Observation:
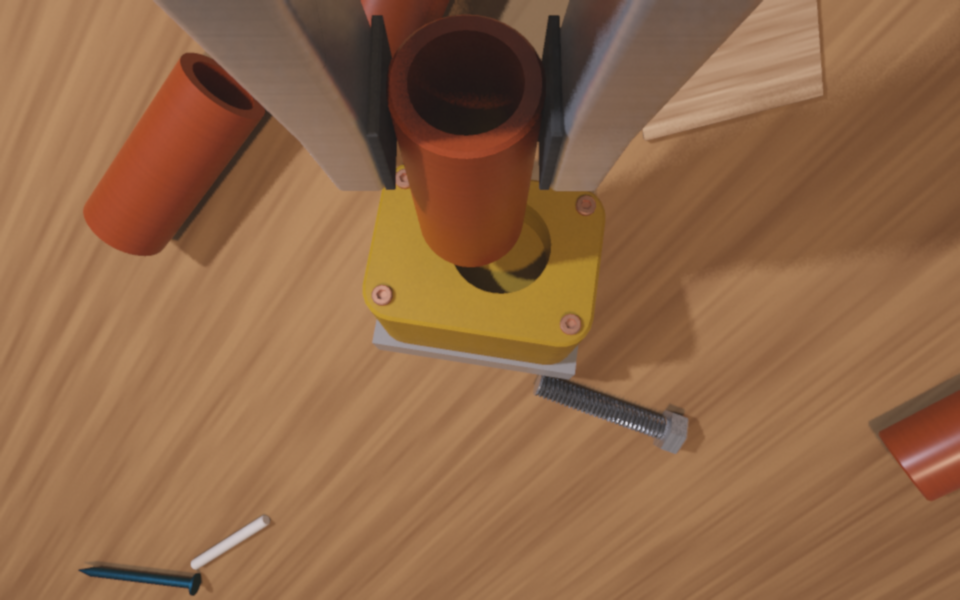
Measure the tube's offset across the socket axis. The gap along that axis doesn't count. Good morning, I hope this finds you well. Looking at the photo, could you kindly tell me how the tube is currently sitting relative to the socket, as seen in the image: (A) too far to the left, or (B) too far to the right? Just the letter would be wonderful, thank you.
A
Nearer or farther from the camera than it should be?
farther
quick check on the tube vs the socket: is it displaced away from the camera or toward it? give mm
away from the camera, 4 mm
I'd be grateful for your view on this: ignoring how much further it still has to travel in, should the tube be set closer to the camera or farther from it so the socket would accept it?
closer
